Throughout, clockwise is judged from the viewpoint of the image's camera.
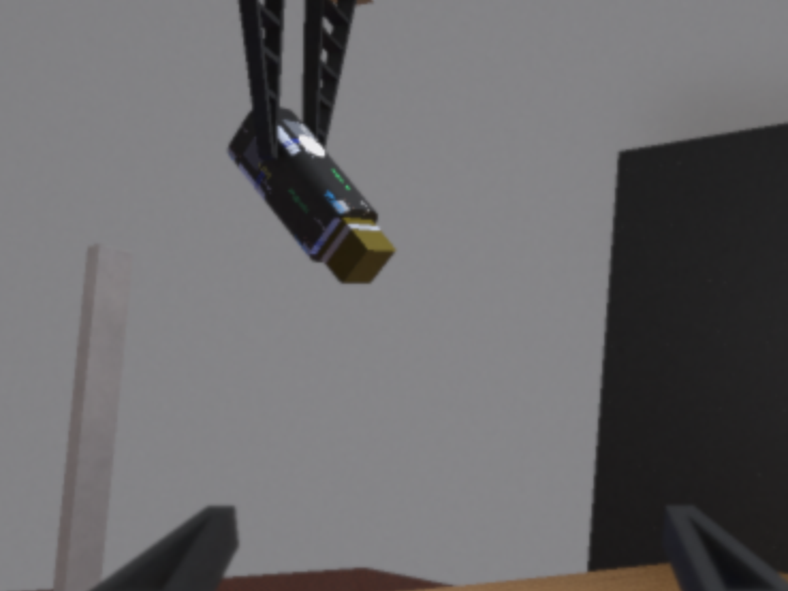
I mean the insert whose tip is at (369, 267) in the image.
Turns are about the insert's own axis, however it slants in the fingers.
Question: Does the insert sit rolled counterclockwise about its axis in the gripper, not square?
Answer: Yes
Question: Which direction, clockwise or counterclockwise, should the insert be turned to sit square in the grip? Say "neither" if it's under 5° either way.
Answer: Clockwise
